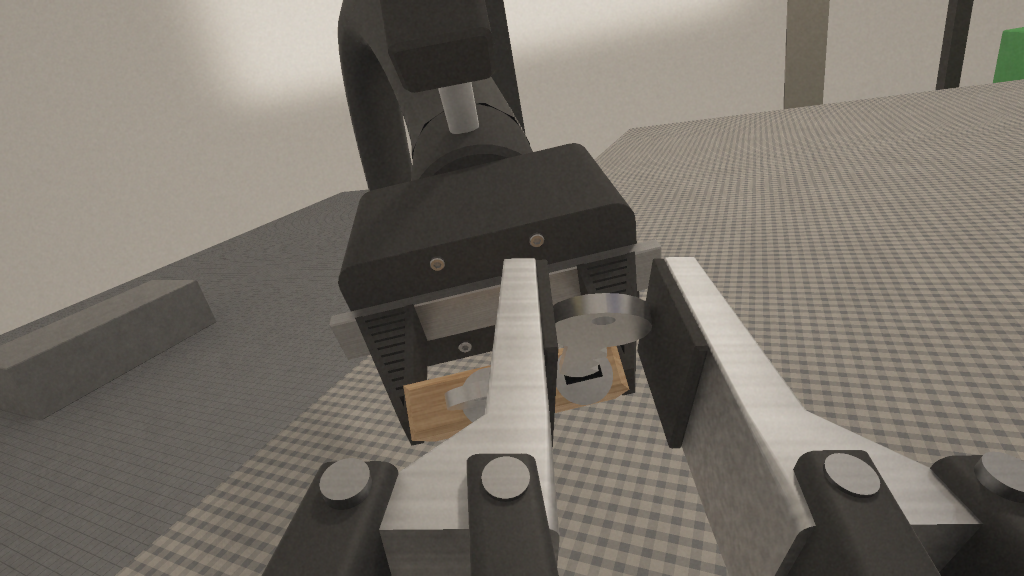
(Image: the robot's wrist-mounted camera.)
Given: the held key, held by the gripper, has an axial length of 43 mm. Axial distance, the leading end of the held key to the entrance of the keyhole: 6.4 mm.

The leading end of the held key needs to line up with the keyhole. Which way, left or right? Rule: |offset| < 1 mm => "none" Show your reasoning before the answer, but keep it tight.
Tip at (576, 371), keyhole at (583, 374)
Gap along the axis ≈ 6.4 mm
Pushed straight in, it lands at (575, 375)
Its miss has a component of 7.7 px left
Scale that way ≈ 3.98 px/mm
Offset = 7.7 / 3.98 = 1.9 mm
Answer: Right
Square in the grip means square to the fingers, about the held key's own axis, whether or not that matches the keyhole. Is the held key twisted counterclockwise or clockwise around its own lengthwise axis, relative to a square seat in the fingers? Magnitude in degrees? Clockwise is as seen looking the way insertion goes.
0°
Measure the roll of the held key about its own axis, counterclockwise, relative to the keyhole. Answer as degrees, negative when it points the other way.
-12
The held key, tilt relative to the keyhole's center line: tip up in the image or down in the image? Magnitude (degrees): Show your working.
Tip at (576, 371)
30 mm back along its center line: (595, 329)
If it were straight, that would be at (585, 349)
The difference has a component of 20.4 px up in the image
At about 5.34 px/mm, that's 20.4 / 5.34 = 3.8 mm
Its tail end leans asin(3.8 / 30) = 7° that way, so its tip points down in the image
Answer: Down, 7°
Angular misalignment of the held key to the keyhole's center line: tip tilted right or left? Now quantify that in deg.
Left, 4°
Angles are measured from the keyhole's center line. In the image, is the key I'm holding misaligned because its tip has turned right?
No
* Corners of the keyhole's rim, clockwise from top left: (563, 373), (599, 364), (603, 376), (566, 385)
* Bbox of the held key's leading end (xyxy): [571, 366, 582, 376]
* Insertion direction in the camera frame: [0.07, 0.30, 0.95]
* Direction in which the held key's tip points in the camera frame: [0.01, 0.42, 0.91]
